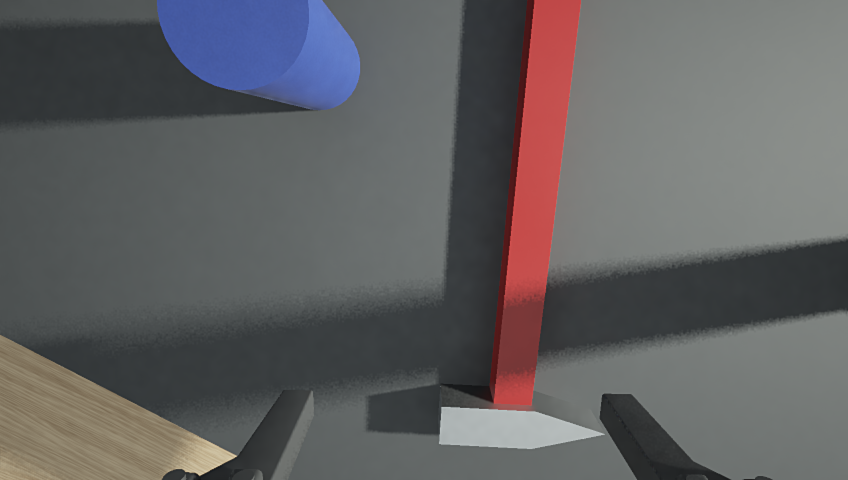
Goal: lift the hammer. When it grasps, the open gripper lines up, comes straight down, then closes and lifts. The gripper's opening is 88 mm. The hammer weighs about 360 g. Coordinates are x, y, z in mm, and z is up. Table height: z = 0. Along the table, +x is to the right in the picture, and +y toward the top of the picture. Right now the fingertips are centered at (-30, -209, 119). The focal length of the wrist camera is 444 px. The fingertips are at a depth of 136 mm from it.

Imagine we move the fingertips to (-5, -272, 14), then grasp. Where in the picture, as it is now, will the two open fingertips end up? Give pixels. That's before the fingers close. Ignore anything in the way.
(410, 393) and (564, 395)

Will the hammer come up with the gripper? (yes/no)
yes

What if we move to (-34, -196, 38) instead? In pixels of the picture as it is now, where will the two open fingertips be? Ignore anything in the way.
(345, 280) and (529, 282)

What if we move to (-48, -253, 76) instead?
(302, 434) and (509, 436)
